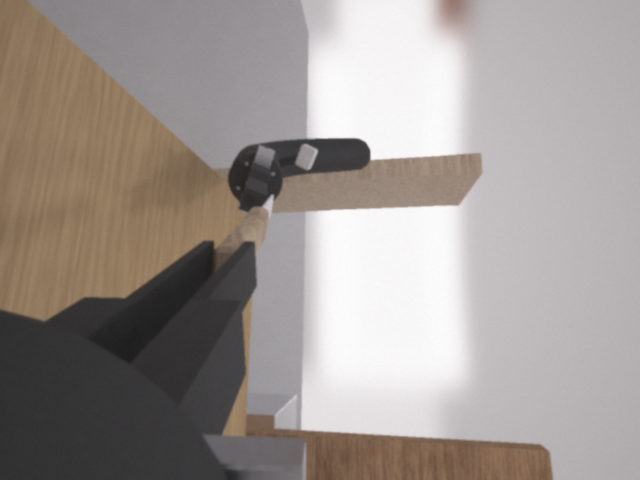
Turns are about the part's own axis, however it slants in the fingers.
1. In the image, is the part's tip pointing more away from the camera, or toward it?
away

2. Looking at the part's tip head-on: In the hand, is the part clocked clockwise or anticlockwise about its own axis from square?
anticlockwise

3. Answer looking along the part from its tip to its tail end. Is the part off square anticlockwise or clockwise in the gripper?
anticlockwise
